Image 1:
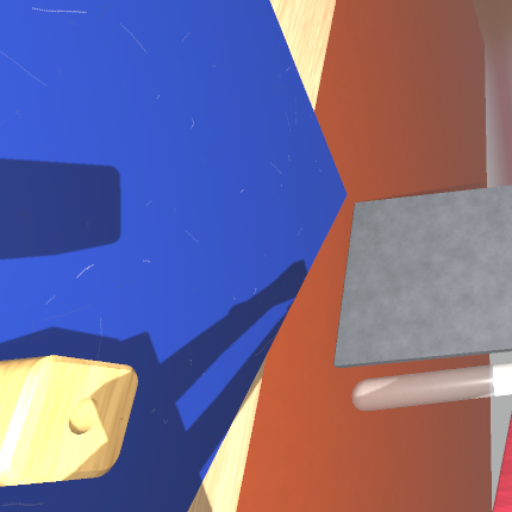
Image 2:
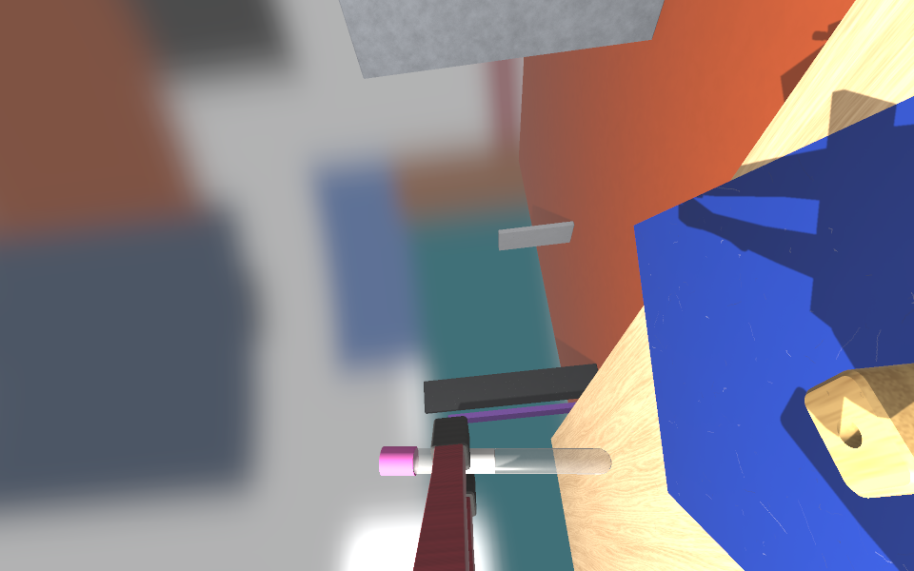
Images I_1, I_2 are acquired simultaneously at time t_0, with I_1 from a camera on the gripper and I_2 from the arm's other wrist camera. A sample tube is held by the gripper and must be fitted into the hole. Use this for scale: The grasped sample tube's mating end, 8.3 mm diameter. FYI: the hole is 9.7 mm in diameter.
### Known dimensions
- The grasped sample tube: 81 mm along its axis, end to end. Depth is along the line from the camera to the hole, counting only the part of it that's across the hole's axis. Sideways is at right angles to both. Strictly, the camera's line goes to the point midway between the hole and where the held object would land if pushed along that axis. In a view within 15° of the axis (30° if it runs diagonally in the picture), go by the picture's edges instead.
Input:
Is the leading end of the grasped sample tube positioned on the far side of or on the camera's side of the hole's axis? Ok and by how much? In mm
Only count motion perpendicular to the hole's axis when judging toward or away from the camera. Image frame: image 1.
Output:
2.1 mm to the camera's side
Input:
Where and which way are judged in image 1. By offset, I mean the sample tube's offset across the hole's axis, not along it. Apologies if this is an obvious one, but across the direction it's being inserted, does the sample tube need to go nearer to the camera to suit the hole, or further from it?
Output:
further
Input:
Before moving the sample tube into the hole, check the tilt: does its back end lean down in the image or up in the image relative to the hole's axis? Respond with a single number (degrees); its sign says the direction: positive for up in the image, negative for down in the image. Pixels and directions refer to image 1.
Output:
1
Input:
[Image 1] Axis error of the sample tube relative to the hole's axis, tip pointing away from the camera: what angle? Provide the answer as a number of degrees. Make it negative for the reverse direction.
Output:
-6
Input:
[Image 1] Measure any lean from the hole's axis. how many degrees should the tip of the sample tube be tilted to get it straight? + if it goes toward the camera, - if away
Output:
-6°
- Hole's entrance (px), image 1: (84, 415)
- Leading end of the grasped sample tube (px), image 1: (352, 396)
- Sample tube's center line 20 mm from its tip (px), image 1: (424, 388)
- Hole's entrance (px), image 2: (849, 433)
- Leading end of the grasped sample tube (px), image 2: (611, 461)
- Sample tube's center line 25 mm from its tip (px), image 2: (537, 461)
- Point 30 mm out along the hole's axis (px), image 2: (759, 441)
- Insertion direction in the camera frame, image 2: [0.99, -0.11, -0.04]
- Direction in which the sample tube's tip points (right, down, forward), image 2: [0.99, -0.05, -0.12]
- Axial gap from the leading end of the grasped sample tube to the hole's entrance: 81.5 mm
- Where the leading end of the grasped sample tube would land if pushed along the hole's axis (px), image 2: (856, 437)
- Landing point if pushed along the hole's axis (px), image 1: (76, 423)
